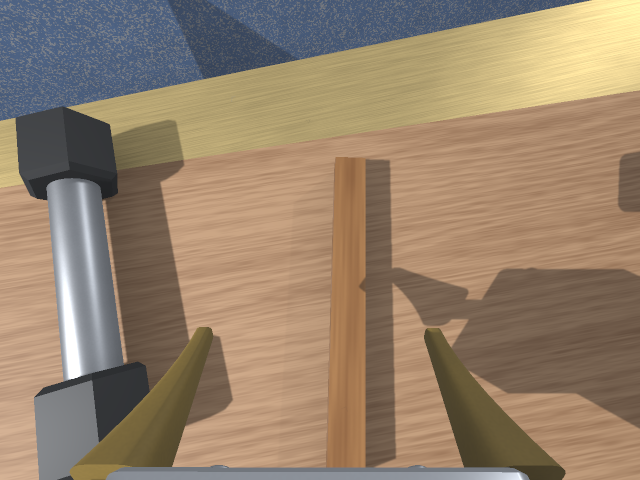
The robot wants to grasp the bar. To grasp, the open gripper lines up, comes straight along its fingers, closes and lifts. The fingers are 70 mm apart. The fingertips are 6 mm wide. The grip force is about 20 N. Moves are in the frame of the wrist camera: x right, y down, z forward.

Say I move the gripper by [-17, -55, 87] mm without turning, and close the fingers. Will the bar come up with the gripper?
No

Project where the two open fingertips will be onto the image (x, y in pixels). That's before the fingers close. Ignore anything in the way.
[232, 199] and [349, 199]

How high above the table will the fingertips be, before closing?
7 mm

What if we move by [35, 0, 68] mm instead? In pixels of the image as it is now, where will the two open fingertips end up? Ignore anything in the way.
[318, 296] and [448, 296]

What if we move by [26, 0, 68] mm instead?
[302, 296] and [432, 297]

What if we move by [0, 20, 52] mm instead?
[247, 343] and [390, 343]

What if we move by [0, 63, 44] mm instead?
[243, 441] and [394, 441]

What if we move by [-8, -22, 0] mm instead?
[189, 265] and [401, 266]

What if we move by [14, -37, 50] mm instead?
[275, 226] and [420, 226]

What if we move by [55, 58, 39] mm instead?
[362, 435] and [517, 436]
